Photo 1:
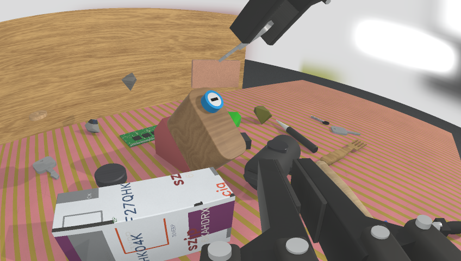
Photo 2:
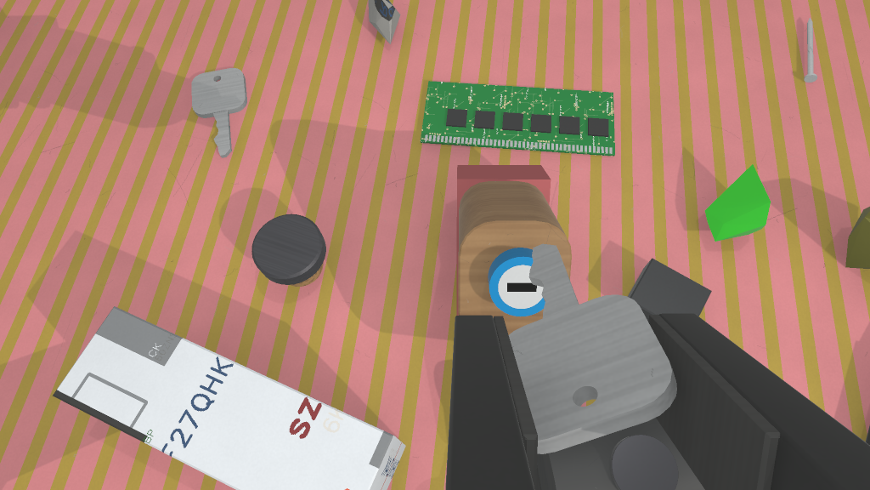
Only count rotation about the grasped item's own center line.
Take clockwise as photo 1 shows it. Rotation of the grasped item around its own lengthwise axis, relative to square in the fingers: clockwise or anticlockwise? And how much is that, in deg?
26.0 degrees anticlockwise

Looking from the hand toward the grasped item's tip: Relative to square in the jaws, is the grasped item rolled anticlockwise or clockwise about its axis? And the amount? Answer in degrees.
26.0 degrees anticlockwise

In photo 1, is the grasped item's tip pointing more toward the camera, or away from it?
Away

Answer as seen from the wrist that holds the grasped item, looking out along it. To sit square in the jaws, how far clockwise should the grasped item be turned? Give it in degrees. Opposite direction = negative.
26.0

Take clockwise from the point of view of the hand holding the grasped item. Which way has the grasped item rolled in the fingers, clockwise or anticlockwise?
Anticlockwise
